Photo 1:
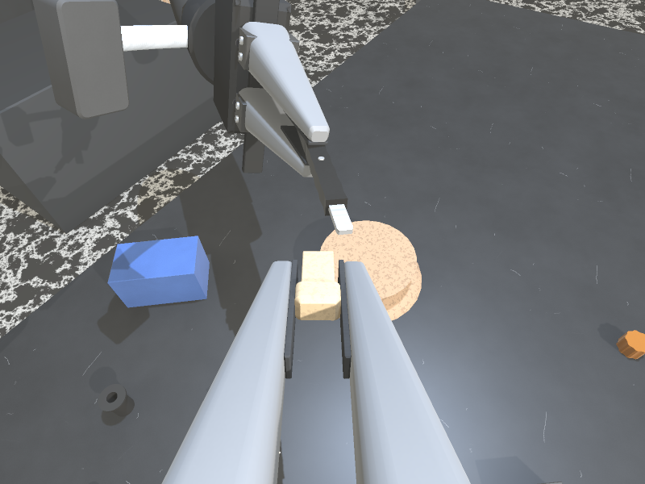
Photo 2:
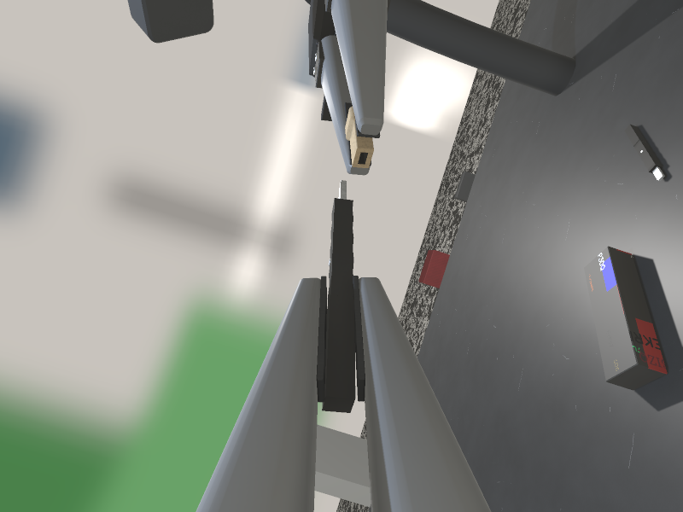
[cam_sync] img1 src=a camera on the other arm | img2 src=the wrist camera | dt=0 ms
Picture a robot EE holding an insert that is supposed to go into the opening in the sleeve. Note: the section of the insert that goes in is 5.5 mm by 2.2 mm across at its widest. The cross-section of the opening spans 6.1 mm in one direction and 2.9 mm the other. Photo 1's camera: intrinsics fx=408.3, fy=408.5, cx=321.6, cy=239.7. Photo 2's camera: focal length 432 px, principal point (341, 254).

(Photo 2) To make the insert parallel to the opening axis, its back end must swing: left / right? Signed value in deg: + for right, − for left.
+3
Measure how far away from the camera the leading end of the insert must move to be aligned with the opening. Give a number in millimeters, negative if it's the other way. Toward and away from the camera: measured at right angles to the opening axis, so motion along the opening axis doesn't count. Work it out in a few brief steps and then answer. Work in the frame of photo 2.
Photo 2: tip at (342, 185), opening at (362, 158)
Photo 1: tip at (345, 232), opening at (318, 259)
Let g be the gap along the axis, d the offset away from photo 2's camera, and s the offset to the right in photo 2
s ≈ -8.7 mm
In photo 2 it looks 9.1 mm out along the axis: 0.7 g + 0.72 d + 0.03 s = 9.1
In photo 1 it looks 9.0 mm across the axis (right is positive): 0.97 d - 0.25 s = 9.0
Solving: g = 6.1 mm, d = 7.0 mm
Answer: -7.0
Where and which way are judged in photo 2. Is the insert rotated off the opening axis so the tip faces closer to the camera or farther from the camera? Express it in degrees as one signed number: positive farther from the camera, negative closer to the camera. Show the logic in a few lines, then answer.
If it were straight, the insert would be seen about 47° from end-on
It's seen about 35° from end-on
Its back end leans 47 - 35 = 12° closer to the camera, so its tip points farther from the camera
Answer: +12
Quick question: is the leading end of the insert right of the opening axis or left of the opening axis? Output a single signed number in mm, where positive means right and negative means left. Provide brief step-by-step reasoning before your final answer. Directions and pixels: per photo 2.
Tip at (342, 185), opening at (362, 158)
Gap along the axis ≈ 6.1 mm
Pushed straight in, it lands at (341, 173)
Its miss has a component of 22.3 px left
Scale that way ≈ 2.57 px/mm
Offset = 22.3 / 2.57 = 8.7 mm
Answer: -8.7
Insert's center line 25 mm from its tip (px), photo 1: (329, 190)
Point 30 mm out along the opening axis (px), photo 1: (318, 211)
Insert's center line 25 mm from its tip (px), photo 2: (341, 227)
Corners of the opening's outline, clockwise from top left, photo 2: (360, 152), (368, 152), (364, 164), (357, 163)
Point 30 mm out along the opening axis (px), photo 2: (369, 220)
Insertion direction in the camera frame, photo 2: [-0.05, -0.83, 0.56]
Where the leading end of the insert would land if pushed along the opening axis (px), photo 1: (346, 242)
